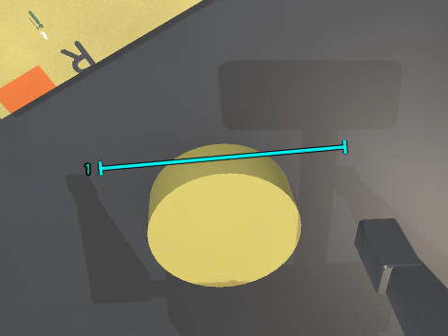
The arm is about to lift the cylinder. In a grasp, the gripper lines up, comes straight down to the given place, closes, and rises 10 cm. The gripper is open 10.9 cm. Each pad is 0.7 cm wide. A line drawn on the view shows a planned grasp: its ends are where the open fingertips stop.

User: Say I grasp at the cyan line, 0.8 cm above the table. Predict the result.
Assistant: It slips out as the fingers close.
